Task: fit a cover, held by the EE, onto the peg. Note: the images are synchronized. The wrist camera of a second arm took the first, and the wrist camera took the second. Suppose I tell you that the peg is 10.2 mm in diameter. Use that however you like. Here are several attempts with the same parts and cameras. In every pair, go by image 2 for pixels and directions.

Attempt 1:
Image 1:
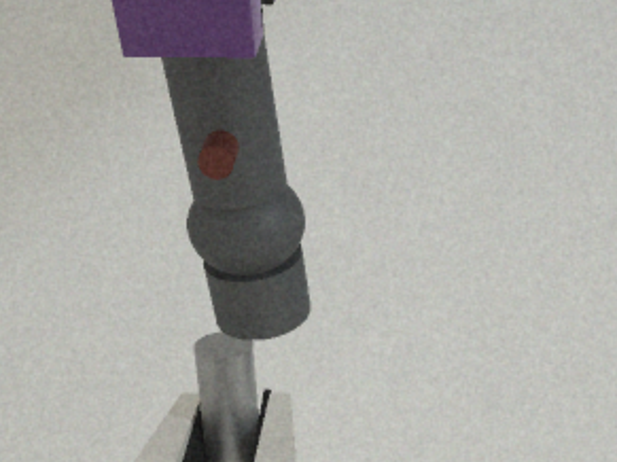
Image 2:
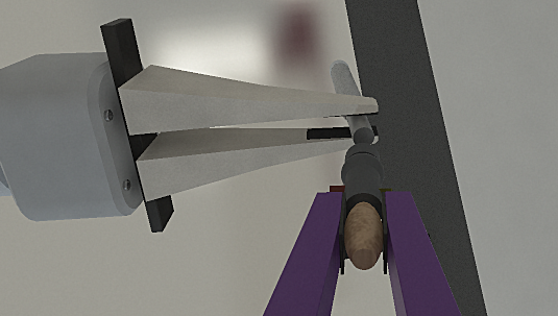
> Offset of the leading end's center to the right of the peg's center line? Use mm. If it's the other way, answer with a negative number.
-4

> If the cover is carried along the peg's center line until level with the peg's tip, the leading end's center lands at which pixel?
[360, 152]

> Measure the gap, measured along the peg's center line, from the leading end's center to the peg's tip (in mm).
7 mm

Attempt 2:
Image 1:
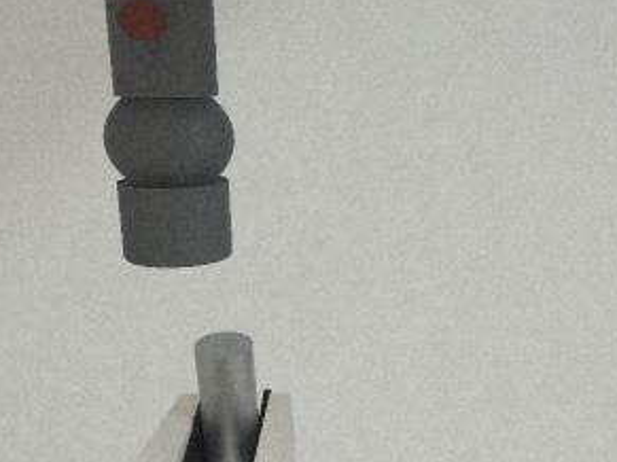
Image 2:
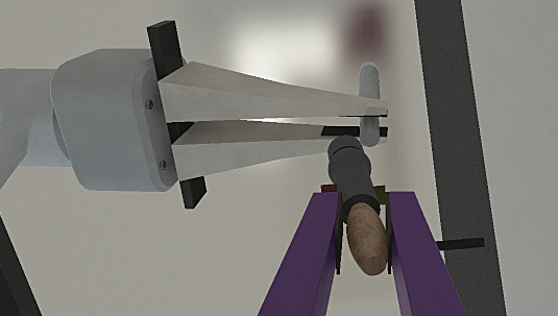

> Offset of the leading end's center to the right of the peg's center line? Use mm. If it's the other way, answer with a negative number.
-11

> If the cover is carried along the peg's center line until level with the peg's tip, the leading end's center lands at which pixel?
[347, 132]

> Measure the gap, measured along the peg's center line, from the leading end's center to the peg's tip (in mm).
21 mm

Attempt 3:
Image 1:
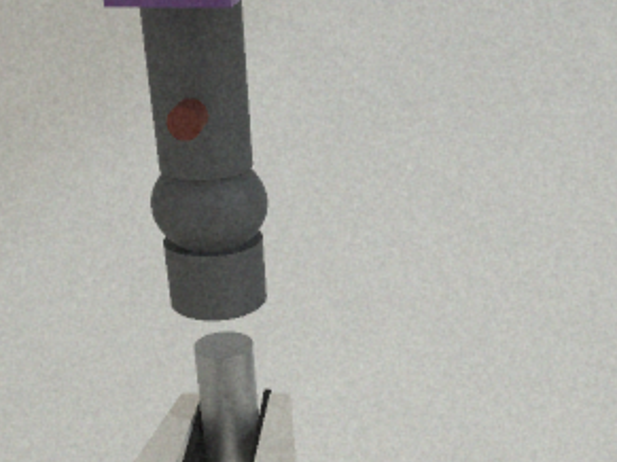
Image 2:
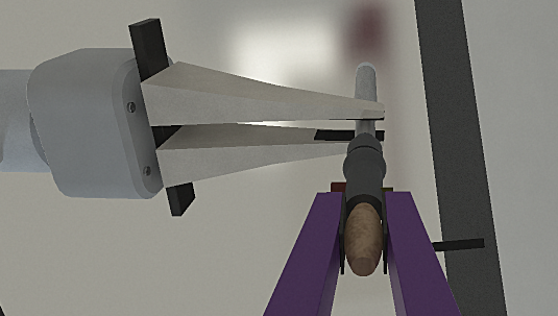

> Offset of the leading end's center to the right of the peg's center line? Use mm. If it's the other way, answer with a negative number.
0

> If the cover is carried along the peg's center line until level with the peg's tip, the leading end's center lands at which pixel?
[364, 142]

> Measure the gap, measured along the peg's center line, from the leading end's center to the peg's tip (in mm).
8 mm

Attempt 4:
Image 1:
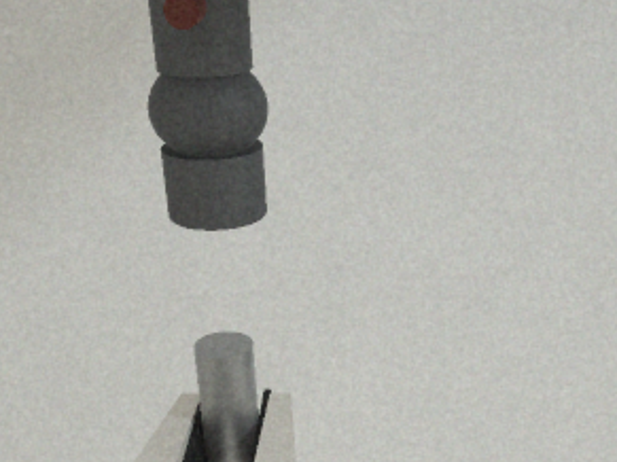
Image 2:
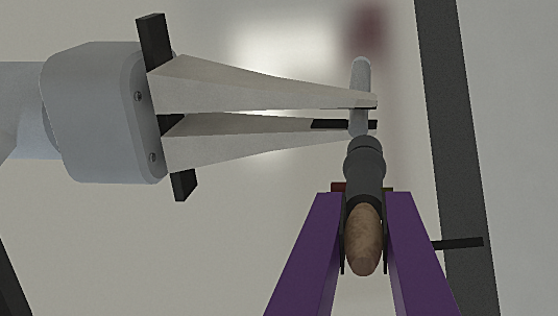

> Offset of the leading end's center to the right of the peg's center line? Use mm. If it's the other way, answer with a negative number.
4

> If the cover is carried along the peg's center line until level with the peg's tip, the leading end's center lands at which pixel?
[365, 130]

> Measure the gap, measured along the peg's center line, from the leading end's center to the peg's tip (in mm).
22 mm

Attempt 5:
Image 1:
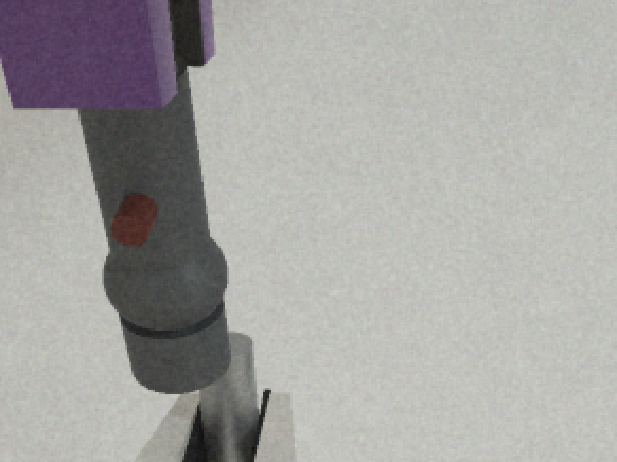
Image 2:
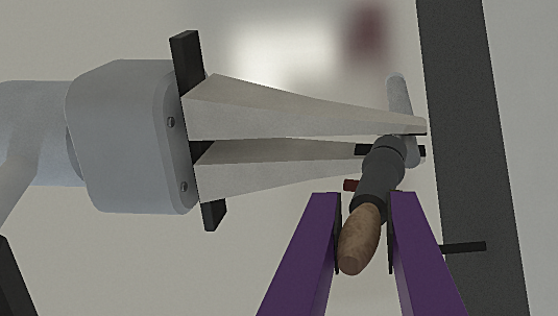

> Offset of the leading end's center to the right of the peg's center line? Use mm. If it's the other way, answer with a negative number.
-9

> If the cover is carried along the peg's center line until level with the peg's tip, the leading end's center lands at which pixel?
[389, 149]

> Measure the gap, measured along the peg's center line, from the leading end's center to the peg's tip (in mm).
2 mm

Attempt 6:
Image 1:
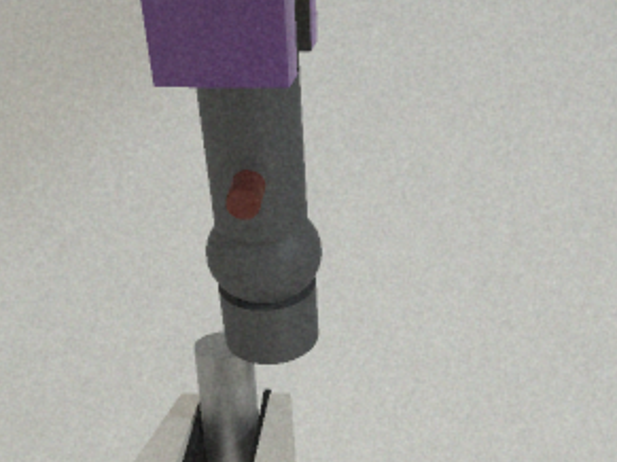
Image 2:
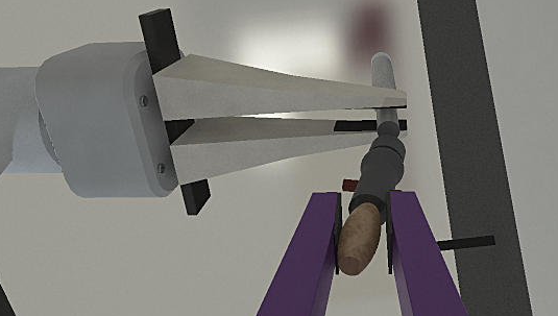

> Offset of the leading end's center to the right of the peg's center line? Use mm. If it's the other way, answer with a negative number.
-1

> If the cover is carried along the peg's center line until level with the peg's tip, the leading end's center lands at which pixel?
[387, 148]

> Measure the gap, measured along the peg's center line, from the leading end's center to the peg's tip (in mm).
2 mm
